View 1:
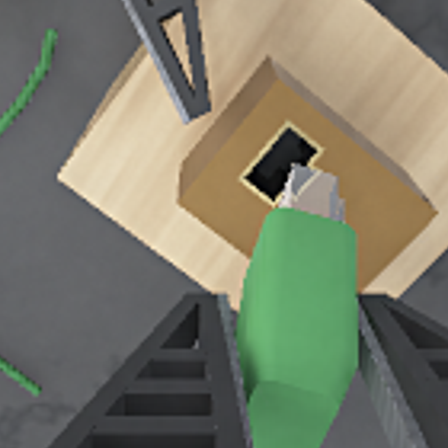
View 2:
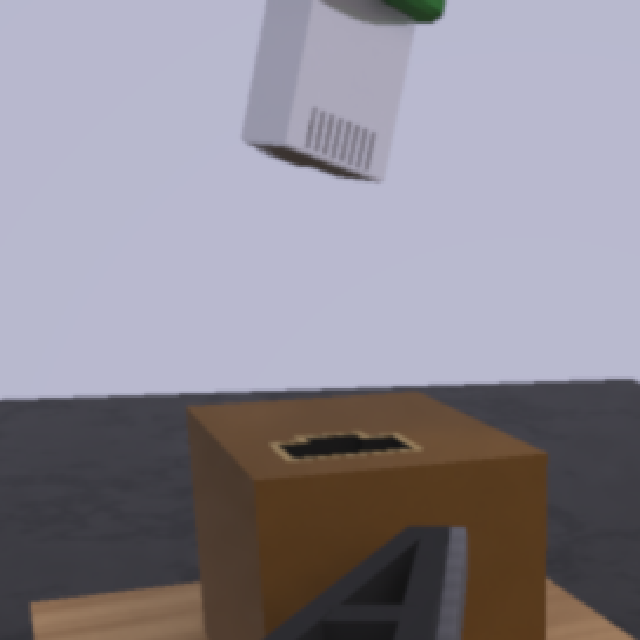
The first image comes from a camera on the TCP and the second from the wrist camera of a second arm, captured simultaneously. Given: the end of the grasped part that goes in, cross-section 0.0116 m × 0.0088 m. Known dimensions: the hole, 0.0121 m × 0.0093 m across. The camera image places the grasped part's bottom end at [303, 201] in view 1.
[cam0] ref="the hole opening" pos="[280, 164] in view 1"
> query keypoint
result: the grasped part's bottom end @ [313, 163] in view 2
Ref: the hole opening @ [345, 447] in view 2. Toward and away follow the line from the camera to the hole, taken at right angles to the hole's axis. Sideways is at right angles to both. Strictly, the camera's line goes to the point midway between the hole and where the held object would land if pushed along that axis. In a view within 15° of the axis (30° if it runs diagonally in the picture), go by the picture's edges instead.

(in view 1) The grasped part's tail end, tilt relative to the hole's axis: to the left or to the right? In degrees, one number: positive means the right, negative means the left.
-11
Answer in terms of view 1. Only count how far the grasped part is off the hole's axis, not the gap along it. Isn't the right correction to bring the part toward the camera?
No
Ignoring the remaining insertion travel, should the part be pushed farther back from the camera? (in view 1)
Yes.
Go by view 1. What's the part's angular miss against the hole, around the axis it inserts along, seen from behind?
24 degrees counterclockwise
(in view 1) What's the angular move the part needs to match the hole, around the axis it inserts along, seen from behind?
24 degrees clockwise
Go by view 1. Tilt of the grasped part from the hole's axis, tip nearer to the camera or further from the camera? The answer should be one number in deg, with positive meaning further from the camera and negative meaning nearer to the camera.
-10
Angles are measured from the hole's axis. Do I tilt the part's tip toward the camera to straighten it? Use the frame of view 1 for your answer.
No.
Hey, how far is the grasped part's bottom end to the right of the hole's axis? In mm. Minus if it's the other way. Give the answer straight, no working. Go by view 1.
1.6
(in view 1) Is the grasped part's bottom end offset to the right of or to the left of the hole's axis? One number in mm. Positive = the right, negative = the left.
1.6
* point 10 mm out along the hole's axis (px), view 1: [285, 180]
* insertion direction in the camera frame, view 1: [0.05, -0.43, 0.90]
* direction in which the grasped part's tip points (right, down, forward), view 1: [0.18, -0.63, 0.76]
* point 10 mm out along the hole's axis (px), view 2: [341, 345]
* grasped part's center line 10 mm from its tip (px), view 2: [335, 50]
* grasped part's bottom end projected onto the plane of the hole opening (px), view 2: [326, 448]
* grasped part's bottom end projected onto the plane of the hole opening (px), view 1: [287, 156]
